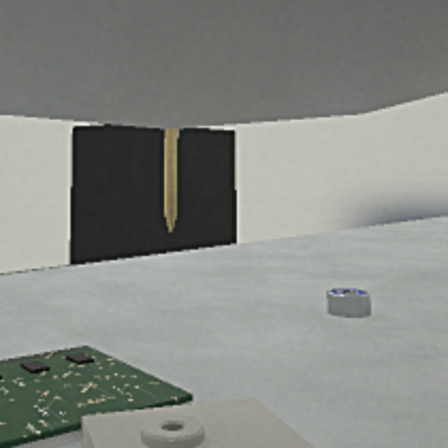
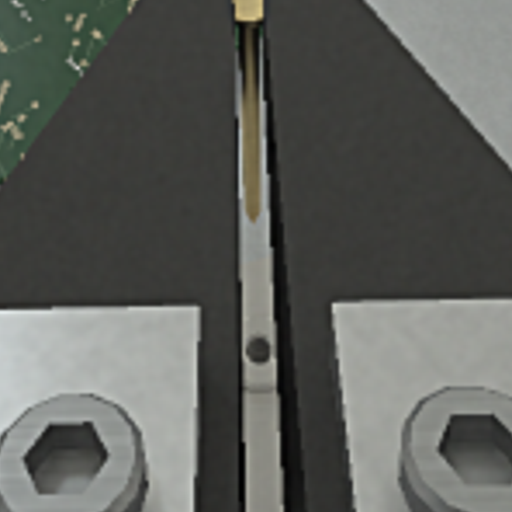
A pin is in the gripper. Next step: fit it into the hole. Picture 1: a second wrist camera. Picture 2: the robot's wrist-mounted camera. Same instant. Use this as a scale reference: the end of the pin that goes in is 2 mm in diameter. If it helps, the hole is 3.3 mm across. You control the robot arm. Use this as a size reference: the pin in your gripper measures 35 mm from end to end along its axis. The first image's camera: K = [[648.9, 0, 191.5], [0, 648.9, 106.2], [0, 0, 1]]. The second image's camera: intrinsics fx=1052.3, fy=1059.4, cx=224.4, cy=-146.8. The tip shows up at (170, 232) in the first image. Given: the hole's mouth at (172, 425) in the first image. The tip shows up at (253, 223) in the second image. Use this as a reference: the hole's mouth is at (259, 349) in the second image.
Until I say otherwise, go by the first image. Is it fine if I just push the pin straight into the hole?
Yes. It's lined up and straight, so slide it straight in.
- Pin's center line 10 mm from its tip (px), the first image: (171, 166)
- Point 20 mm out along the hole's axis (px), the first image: (173, 286)
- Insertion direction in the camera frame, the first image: [0.00, 0.99, -0.10]
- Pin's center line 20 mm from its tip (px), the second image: (250, 106)
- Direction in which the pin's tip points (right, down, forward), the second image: [0.03, 0.78, 0.63]
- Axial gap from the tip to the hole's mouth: 28.1 mm
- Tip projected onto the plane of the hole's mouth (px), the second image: (255, 349)
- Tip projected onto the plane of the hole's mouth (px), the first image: (169, 425)
